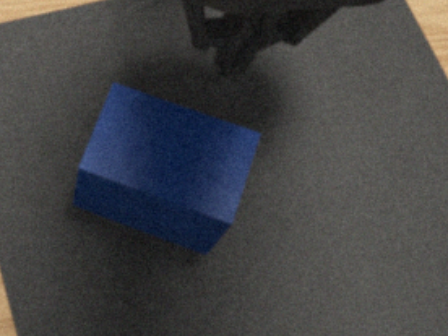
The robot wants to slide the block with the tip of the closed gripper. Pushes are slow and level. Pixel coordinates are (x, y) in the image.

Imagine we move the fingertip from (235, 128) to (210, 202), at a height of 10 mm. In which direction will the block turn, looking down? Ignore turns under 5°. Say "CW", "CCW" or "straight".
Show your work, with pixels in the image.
In the image, it goes mostly down.
The center of mass is at (161, 171). Projected to the push's height, it's at (156, 182).
The push's line passes right of the center of mass.
Pushing down, right of the center of mass, turns it clockwise.
Answer: CW
